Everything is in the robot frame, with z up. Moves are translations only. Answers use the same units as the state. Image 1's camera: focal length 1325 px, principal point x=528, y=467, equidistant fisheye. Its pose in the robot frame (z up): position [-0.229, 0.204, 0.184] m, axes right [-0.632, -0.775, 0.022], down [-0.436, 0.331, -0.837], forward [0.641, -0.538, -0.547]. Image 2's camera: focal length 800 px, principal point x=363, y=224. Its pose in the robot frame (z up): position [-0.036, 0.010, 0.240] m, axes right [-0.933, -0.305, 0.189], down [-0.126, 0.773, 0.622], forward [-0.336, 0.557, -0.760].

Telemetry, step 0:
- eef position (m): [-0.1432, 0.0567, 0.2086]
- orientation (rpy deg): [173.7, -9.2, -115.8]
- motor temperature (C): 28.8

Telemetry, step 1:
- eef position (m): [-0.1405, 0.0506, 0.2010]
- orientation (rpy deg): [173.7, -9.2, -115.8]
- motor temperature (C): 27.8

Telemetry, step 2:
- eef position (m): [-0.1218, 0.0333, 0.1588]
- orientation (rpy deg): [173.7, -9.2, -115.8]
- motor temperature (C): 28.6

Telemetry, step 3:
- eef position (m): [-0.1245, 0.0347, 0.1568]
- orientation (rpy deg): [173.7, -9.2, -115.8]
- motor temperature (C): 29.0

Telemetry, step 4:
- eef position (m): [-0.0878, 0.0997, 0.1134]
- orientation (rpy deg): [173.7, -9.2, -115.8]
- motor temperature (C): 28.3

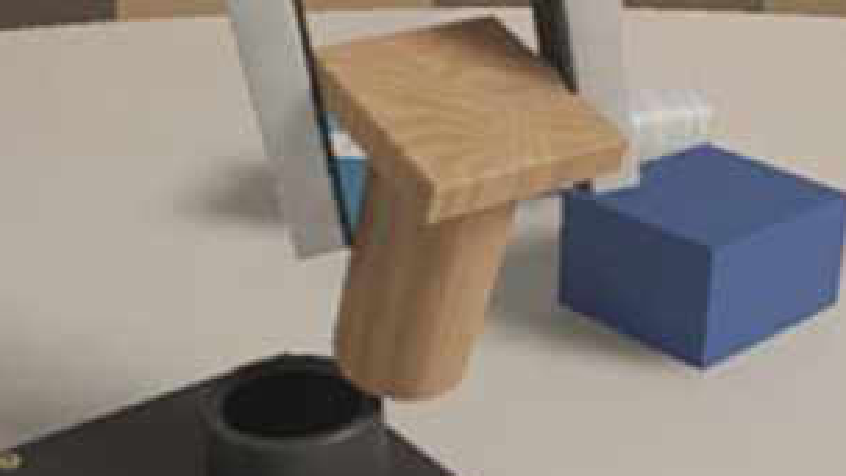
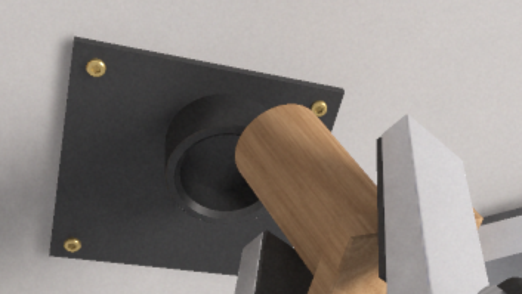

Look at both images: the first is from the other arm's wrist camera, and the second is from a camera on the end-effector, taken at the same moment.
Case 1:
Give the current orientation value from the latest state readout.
[173.7, -9.2, -115.8]
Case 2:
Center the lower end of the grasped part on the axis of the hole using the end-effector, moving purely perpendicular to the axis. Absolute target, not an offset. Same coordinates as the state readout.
[-0.0805, 0.1153, 0.1134]
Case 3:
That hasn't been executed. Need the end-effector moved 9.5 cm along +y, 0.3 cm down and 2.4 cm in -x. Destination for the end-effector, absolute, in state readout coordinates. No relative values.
[-0.1118, 0.1947, 0.1104]
